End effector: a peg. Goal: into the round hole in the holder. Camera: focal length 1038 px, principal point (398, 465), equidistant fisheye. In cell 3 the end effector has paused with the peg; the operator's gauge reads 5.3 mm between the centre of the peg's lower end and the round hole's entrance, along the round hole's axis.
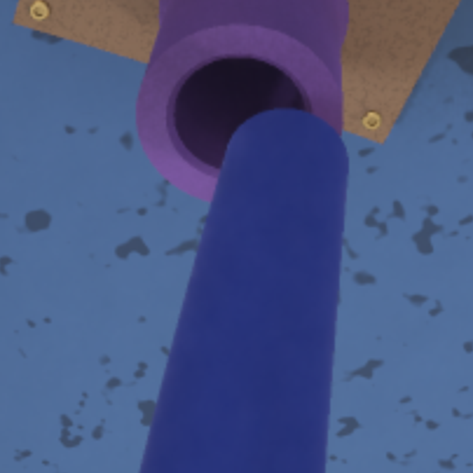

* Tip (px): (286, 164)
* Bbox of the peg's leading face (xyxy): [225, 108, 348, 216]
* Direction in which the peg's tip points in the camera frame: [0.00, -0.71, 0.71]
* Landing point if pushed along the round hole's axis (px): (287, 148)
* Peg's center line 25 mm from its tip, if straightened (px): (283, 248)

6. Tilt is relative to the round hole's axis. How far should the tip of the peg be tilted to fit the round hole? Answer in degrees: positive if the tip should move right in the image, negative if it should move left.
-4°

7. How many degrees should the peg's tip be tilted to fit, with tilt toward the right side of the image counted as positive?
-4°

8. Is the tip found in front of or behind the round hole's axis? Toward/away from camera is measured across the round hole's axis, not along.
Behind

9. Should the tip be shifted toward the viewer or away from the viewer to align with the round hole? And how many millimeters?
5.0 mm toward

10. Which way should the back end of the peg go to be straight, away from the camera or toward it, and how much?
Away from the camera, 2 degrees.

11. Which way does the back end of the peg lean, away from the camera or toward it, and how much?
Toward the camera, 2 degrees.

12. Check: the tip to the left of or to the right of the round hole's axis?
Right

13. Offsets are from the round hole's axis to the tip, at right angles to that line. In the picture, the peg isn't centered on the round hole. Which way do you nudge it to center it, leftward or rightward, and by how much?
Leftward, 8.7 mm
